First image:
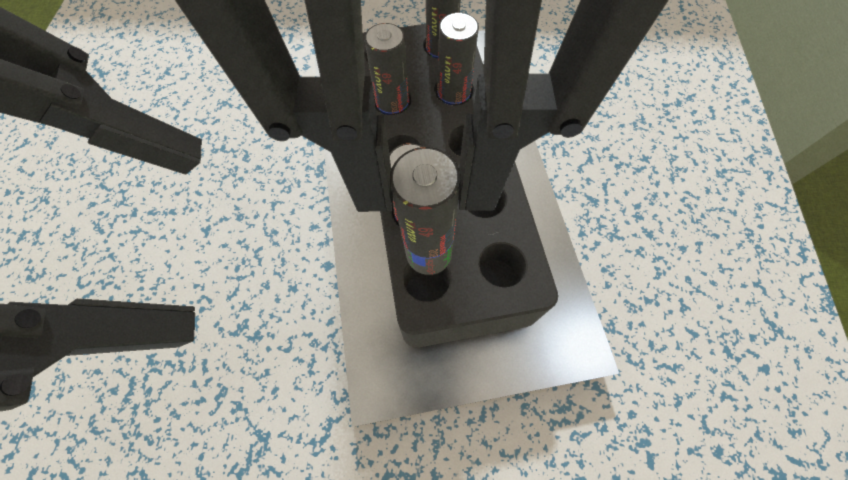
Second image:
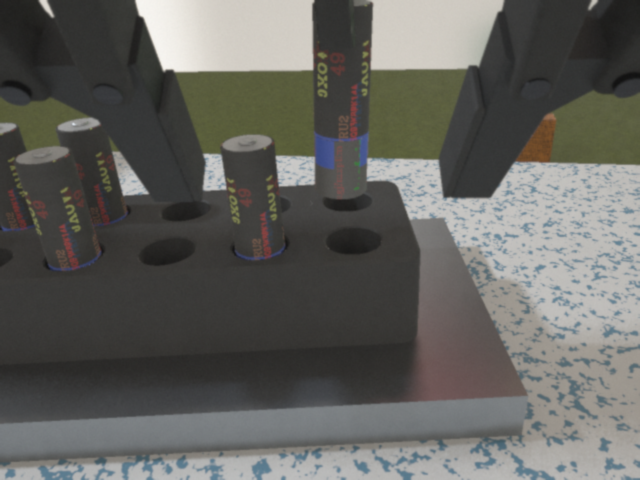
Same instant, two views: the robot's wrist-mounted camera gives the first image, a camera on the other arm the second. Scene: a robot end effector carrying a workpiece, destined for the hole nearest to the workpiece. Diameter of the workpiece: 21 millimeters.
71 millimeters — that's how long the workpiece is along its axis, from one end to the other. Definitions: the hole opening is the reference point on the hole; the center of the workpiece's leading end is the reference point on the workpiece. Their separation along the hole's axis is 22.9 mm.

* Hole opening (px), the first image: (426, 278)
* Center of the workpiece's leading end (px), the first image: (429, 252)
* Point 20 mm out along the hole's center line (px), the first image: (426, 264)
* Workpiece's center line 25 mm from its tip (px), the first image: (427, 232)
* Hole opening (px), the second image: (353, 239)
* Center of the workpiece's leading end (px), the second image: (340, 188)
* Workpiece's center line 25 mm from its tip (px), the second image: (341, 129)
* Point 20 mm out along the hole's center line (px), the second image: (352, 196)
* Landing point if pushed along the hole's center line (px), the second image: (342, 237)
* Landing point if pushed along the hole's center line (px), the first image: (429, 269)

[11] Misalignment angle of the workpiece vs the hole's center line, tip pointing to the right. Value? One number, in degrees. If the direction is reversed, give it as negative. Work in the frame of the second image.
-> -2.7

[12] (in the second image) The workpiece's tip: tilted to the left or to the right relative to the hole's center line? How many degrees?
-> 2.7 degrees left

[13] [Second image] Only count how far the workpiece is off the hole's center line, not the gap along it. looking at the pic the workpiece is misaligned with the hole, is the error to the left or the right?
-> to the left

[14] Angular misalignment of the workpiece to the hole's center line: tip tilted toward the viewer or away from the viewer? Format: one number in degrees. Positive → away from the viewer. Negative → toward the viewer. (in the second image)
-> +1.3

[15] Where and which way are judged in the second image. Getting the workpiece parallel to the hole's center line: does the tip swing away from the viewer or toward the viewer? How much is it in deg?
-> 1.3 degrees toward

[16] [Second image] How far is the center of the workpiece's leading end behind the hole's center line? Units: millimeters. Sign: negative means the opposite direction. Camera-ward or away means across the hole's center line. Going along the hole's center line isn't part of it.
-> +2

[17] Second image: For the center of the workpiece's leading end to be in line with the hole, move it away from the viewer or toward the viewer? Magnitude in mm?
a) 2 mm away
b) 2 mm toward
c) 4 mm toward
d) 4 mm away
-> b

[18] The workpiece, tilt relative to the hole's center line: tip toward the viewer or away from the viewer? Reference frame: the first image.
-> Away

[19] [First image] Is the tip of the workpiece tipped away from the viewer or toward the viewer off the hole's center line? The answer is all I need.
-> Away
